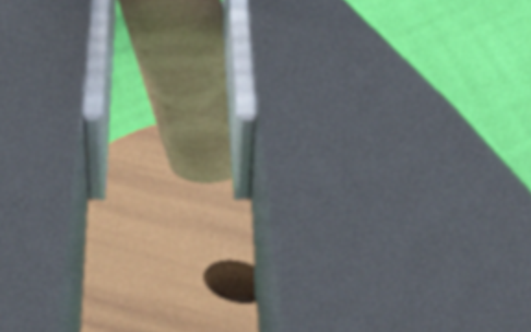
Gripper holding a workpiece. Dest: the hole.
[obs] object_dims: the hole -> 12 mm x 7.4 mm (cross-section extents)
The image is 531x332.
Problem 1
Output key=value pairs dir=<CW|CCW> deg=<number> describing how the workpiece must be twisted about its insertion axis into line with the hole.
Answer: dir=CW deg=18

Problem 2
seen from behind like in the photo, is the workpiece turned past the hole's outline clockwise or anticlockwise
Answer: anticlockwise

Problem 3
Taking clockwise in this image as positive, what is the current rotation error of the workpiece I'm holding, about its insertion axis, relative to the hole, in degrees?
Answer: -18°

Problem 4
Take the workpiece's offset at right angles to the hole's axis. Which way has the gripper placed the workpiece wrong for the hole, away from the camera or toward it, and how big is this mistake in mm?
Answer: Away from the camera, 2.7 mm.

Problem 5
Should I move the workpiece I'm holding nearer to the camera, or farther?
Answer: I should move it nearer.
